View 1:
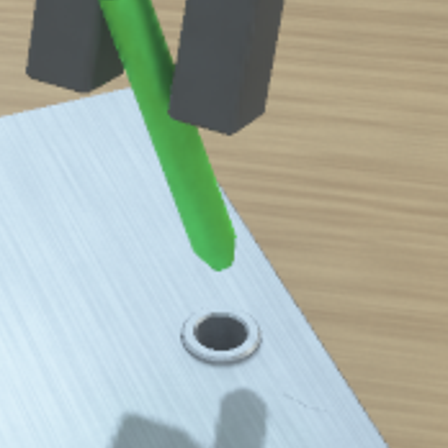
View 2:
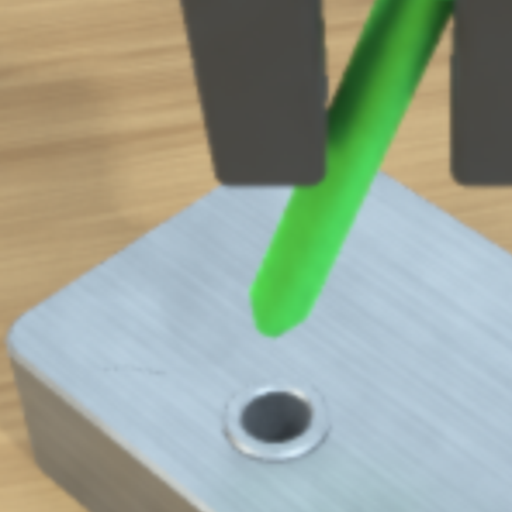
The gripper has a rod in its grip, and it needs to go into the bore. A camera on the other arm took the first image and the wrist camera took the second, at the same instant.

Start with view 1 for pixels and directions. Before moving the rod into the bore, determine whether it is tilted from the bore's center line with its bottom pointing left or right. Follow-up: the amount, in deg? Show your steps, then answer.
Bottom at (222, 264)
30 mm back along its center line: (149, 67)
If it were straight, that would be at (227, 76)
The difference has a component of 79.2 px left
At about 8.36 px/mm, that's 79.2 / 8.36 = 9.5 mm
Its top leans asin(9.5 / 30) = 18° that way, so its bottom points right
Answer: right, 18 degrees

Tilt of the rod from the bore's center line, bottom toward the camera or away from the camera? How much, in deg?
toward, 8 degrees

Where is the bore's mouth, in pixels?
(221, 331)

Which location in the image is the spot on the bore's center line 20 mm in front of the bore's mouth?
(224, 216)

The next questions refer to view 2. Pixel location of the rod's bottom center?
(269, 325)

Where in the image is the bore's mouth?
(276, 414)

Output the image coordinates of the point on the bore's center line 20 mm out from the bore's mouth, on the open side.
(265, 268)

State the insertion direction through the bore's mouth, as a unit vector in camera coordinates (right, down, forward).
[0.00, 0.65, 0.76]

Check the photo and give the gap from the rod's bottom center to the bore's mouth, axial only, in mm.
12.2 mm

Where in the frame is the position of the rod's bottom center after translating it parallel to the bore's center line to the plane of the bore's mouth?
(276, 411)

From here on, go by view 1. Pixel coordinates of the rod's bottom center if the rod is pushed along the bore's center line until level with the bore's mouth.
(220, 333)

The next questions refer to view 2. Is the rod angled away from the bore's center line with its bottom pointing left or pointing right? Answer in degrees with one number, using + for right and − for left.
-20

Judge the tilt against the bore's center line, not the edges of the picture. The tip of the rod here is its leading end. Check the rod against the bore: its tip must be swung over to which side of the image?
Right
